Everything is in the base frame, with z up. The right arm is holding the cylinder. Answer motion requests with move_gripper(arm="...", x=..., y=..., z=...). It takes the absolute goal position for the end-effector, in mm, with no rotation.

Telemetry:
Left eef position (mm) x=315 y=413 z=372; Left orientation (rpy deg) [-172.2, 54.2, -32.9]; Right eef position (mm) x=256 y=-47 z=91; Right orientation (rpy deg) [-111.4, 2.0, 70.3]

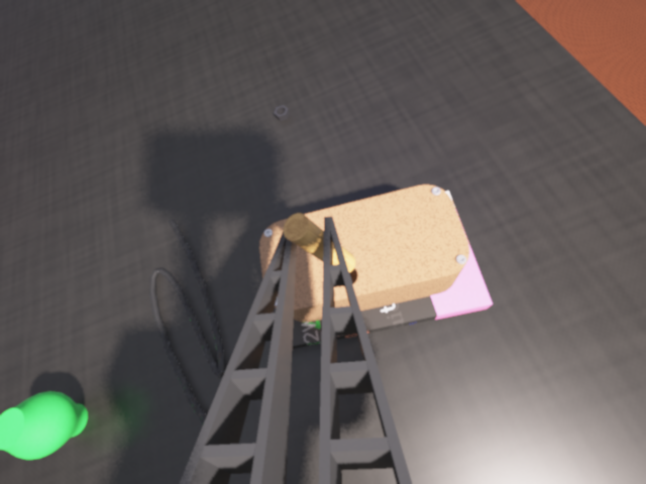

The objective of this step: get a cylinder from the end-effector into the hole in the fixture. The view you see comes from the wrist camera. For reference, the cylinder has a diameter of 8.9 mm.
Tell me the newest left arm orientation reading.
[-172.2, 54.2, -32.9]

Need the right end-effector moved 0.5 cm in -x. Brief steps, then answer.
Now at x=256 y=-47 z=91
Move by x=-5 y=0 z=0
x: 256 - 5 = 251
y: -47 + 0 = -47
z: 91 + 0 = 91
Answer: move_gripper(arm="right", x=251, y=-47, z=91)
